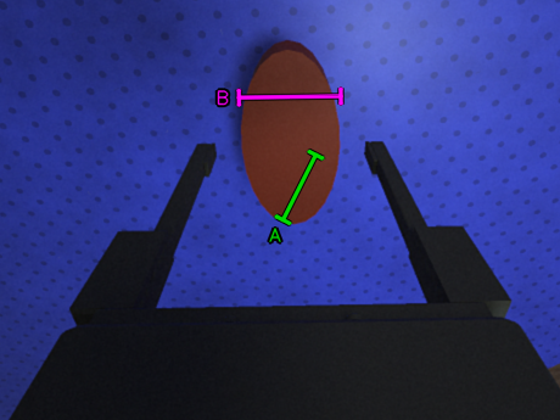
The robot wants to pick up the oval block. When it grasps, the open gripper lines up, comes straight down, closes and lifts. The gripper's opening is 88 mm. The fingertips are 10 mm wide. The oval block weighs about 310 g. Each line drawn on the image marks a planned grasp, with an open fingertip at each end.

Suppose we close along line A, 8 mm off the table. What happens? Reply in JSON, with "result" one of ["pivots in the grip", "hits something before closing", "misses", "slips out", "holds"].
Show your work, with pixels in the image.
Open fingertips: [283, 219] and [315, 154]
Way in: a finger hits the oval block at [322, 170].
Answer: {"result": "hits something before closing"}
